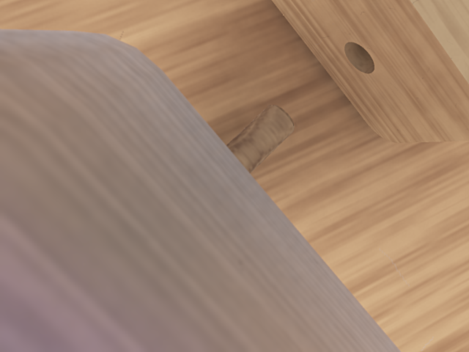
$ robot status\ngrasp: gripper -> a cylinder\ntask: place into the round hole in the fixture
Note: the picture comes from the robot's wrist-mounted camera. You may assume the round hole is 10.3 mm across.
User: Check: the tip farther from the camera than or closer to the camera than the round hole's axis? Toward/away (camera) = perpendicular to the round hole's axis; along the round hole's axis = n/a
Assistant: farther
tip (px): (282, 116)
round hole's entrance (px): (359, 58)
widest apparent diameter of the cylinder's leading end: 29 px
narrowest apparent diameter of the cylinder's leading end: 11 px
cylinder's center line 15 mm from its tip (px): (244, 153)
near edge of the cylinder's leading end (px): (286, 112)
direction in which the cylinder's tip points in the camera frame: [0.70, -0.68, 0.20]
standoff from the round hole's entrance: 23.8 mm
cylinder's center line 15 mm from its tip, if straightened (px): (243, 153)
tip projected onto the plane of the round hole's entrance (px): (343, 61)
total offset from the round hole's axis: 7.9 mm
